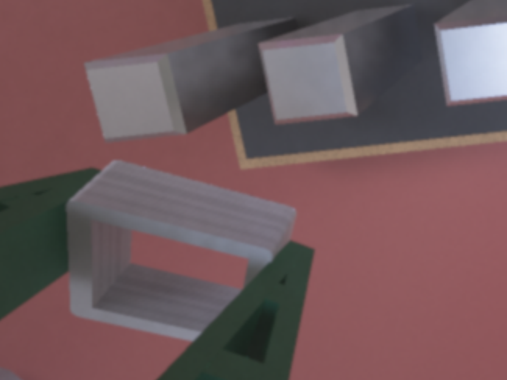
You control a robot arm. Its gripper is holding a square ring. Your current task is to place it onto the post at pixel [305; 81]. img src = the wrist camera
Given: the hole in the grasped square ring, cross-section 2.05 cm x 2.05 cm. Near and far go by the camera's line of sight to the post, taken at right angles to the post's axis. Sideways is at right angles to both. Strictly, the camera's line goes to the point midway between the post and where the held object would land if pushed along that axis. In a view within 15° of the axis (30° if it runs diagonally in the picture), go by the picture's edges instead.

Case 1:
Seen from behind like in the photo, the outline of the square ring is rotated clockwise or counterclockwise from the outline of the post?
clockwise
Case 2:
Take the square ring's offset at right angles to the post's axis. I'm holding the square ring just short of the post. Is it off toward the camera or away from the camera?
It's off away from the camera.
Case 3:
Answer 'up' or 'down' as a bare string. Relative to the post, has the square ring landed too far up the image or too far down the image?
down
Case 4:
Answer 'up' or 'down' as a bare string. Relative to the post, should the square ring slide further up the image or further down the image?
up
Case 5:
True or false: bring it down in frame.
False
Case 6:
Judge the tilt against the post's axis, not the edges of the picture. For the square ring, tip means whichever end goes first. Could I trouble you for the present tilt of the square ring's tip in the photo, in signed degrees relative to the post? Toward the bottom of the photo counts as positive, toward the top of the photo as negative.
-15.3°
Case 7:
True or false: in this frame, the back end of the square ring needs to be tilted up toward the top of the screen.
True
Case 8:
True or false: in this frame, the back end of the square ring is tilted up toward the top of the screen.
False
